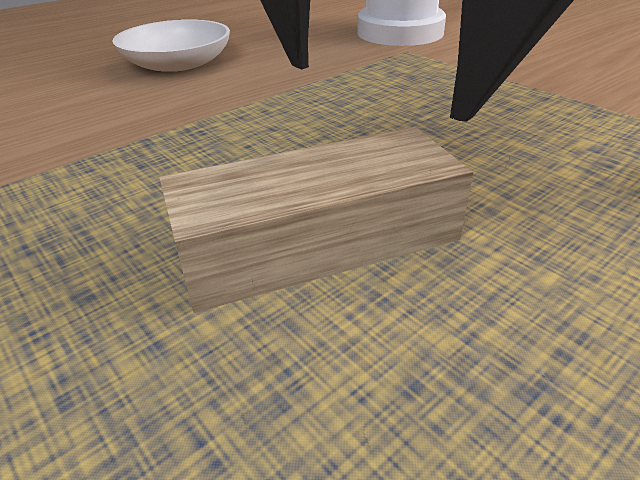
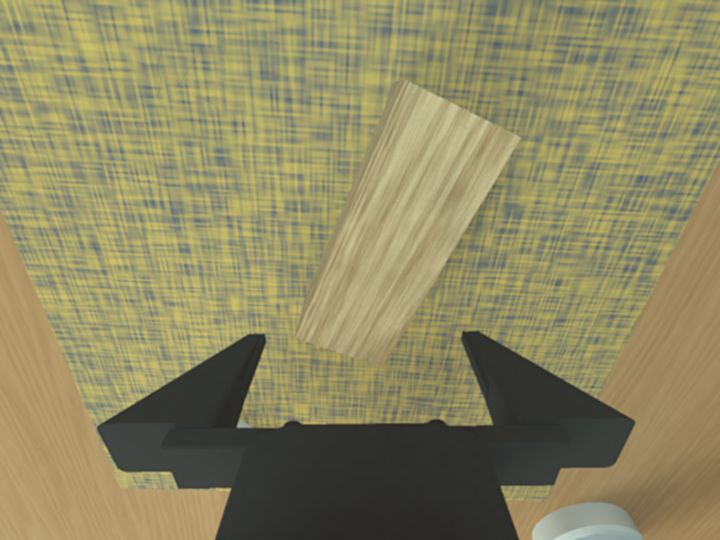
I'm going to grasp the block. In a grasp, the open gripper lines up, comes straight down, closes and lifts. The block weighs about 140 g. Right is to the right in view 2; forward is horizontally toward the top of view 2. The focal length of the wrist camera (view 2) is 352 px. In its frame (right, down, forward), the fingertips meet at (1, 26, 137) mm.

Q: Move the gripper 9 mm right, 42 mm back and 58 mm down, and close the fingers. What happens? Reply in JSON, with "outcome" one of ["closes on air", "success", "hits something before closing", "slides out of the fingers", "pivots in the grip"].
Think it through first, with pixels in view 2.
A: Open fingertips: (312, 332) and (441, 330)
Their height above the table: 15 mm
Way in: clear.
The fingers overlap it by 22 mm from their tips.
They meet a corner or a slope.
That's too steep for friction to hold.
Answer: {"outcome": "slides out of the fingers"}
